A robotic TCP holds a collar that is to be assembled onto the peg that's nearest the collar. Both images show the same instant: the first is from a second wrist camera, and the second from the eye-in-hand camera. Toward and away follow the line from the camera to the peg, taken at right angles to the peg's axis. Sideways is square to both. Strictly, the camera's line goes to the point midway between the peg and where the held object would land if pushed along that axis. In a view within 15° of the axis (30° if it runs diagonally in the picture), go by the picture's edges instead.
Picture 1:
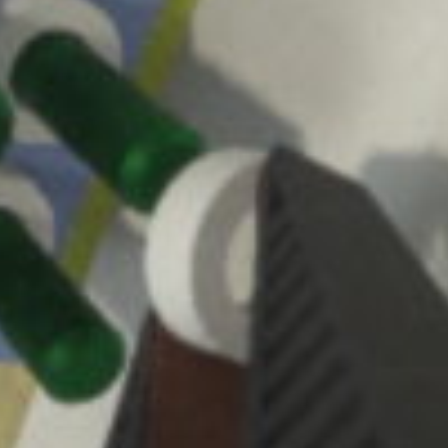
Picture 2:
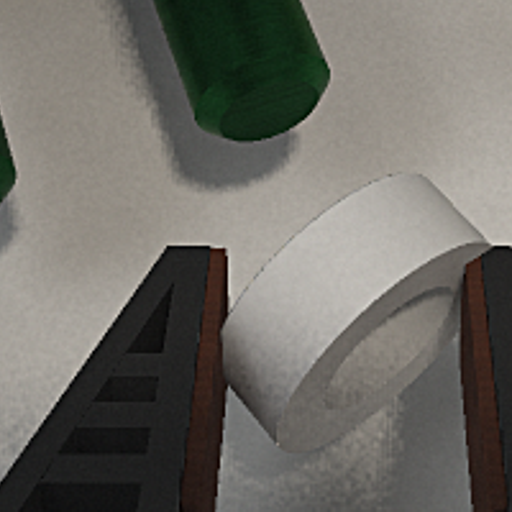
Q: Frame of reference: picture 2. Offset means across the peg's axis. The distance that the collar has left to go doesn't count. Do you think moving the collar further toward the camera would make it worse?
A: Yes
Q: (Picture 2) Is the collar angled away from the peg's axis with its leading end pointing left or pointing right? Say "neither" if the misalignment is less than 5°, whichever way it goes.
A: left
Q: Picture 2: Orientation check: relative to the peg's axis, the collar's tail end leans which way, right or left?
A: right
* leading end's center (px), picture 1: (229, 249)
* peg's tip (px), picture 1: (172, 177)
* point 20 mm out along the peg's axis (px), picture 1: (248, 242)
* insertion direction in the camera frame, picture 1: [-0.56, -0.30, 0.77]
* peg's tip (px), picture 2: (269, 111)
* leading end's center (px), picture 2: (325, 275)
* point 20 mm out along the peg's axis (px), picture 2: (334, 280)
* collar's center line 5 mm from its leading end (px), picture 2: (358, 313)
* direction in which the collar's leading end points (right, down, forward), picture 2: [-0.64, -0.61, 0.47]
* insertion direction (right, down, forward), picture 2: [-0.35, -0.75, 0.56]
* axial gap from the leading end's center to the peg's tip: 20 mm
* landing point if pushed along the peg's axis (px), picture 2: (258, 100)
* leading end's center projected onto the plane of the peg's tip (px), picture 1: (152, 181)
